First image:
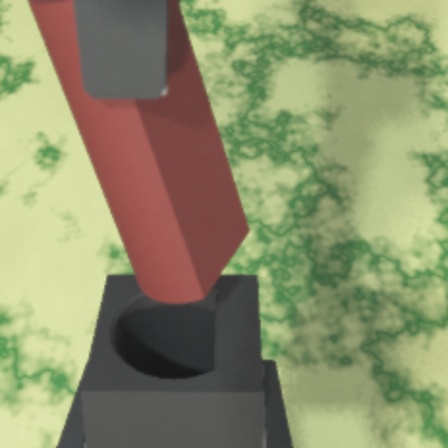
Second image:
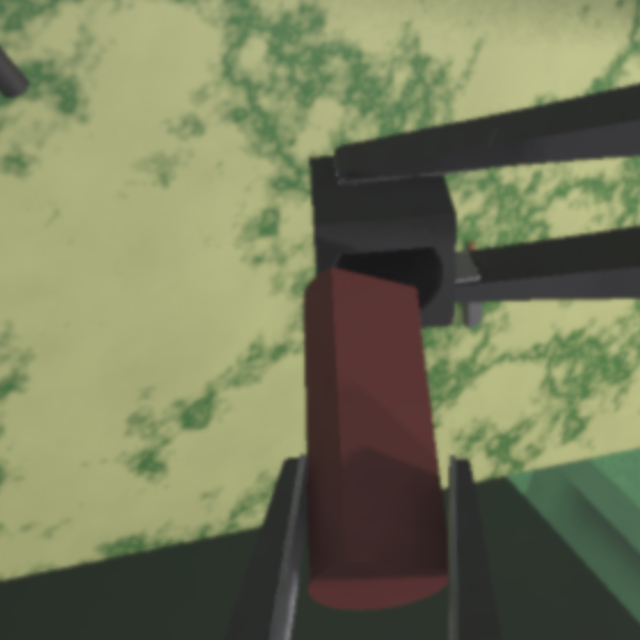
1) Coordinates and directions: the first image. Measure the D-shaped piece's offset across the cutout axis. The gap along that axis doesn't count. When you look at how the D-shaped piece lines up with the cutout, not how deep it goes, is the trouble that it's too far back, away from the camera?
Yes
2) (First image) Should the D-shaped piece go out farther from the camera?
No
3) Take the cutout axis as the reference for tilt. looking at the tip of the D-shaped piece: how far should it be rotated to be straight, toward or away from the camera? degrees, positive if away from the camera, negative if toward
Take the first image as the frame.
+3°
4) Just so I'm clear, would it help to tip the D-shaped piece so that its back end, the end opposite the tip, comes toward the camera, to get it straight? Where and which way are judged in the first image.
Yes
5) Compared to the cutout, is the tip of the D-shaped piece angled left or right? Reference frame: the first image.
Right.
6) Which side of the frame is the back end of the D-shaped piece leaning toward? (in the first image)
Left
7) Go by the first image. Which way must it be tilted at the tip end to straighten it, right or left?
left
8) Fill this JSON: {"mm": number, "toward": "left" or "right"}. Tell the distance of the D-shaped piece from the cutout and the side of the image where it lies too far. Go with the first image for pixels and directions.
{"mm": 3.2, "toward": "right"}
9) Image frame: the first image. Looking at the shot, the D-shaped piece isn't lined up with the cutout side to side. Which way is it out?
Right
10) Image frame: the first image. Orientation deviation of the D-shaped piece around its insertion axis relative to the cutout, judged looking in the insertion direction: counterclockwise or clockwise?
clockwise
